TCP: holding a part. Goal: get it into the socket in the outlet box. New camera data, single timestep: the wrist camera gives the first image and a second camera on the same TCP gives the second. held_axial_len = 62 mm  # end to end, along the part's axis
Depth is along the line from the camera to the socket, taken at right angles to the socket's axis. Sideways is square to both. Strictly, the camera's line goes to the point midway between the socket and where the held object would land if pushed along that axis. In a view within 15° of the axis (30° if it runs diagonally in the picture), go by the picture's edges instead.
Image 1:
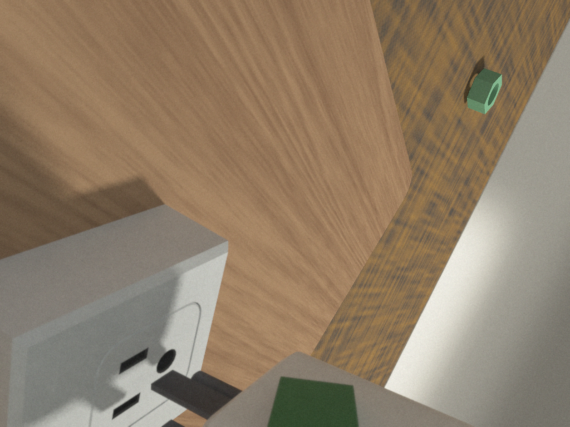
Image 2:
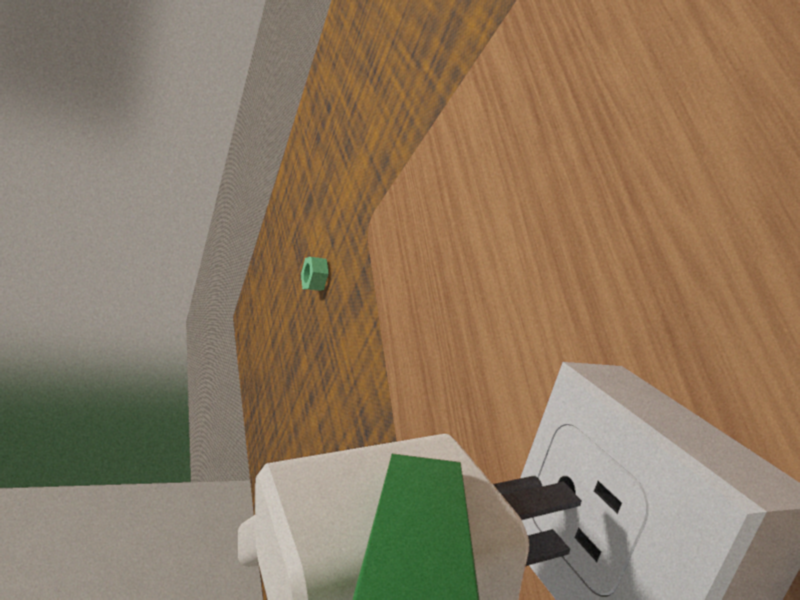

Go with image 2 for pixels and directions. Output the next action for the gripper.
Swing the part's tail end 8 degrees toward the top of the picture and 7 degrees toward the viewer, pivoting on its leading end. Move the part 1.2 mm toward the bottom of the picture. Then guide it straight in.
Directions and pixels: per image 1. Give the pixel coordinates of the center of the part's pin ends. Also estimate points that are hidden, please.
(176, 392)
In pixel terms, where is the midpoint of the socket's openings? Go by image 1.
(147, 372)
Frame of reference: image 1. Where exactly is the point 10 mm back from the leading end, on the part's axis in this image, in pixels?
(213, 411)
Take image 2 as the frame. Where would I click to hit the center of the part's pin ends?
(553, 502)
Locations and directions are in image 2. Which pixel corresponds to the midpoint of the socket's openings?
(582, 505)
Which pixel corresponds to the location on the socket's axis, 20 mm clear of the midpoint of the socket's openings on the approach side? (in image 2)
(511, 510)
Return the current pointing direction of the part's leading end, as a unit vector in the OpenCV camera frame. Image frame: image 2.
[0.92, -0.06, 0.39]
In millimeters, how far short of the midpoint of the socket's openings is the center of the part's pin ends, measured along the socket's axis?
8.0 mm
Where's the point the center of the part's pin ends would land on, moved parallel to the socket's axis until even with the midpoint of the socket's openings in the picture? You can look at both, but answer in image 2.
(580, 500)
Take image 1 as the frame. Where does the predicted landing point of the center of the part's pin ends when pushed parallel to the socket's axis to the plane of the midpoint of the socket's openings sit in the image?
(150, 373)
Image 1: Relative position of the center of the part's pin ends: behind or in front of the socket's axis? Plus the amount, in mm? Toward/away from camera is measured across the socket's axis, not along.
1.2 mm behind
